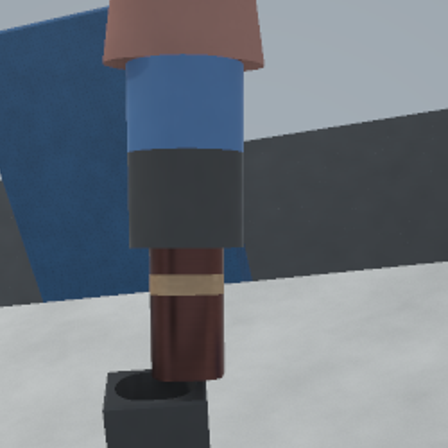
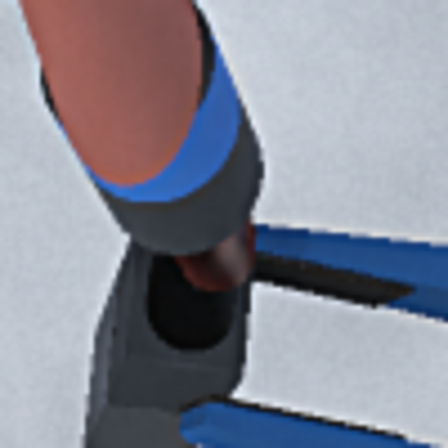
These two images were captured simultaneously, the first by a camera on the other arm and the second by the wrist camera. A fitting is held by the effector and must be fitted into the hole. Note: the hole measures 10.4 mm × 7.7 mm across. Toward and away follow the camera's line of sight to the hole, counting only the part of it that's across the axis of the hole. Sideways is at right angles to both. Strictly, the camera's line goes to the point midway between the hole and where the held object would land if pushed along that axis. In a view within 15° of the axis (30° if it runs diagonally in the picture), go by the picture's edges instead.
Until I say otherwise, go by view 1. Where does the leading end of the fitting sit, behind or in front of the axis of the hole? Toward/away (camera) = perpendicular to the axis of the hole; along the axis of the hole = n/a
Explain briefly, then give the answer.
View 1: tip at (188, 377), hole at (155, 385)
View 2: tip at (217, 241), hole at (192, 292)
Let g be the gap along the axis, d the offset away from view 1's camera, and s the offset to the right in view 1
s ≈ 4.2 mm
In view 1 it looks 0.7 mm out along the axis: 0.89 g + 0.46 d - 0.01 s = 0.7
In view 2 it looks 0.1 mm across the axis (right is positive): -0.93 d - 0.37 s = 0.1
Solving: g = 1.8 mm, d = -1.8 mm
Answer: in front

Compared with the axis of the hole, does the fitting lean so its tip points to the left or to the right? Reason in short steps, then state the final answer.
Tip at (188, 377)
30 mm back along its center line: (185, 132)
If it were straight, that would be at (171, 137)
The difference has a component of 16.7 px to the right
At about 8.63 px/mm, that's 16.7 / 8.63 = 1.9 mm
Its back end leans asin(1.9 / 30) = 4° that way, so its tip points to the left
Answer: left

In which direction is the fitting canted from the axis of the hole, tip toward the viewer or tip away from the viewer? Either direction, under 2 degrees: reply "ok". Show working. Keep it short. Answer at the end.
If it were straight, the fitting would be seen about 63° from end-on
It's seen about 81° from end-on
Its back end leans 81 - 63 = 18° away from the viewer, so its tip points toward the viewer
Answer: toward
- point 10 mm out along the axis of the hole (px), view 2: (207, 262)
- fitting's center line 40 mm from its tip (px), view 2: (120, 49)
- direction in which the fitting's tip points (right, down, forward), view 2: [0.28, 0.47, 0.84]
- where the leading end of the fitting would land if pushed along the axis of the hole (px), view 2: (215, 247)
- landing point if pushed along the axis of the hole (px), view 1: (188, 389)

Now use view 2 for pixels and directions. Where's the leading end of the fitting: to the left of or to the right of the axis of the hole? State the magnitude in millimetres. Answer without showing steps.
right, 0.1 mm
